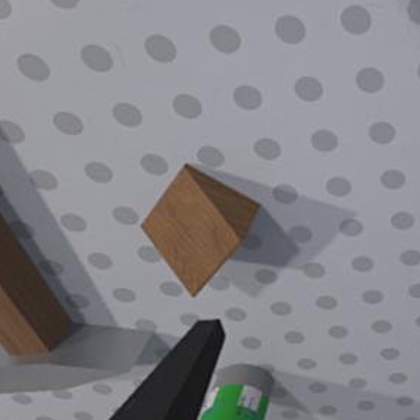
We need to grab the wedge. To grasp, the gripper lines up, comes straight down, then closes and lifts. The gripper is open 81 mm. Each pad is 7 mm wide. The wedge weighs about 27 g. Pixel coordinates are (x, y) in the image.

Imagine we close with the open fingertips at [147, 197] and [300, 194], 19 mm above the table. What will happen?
The fingers miss it, and close on air.
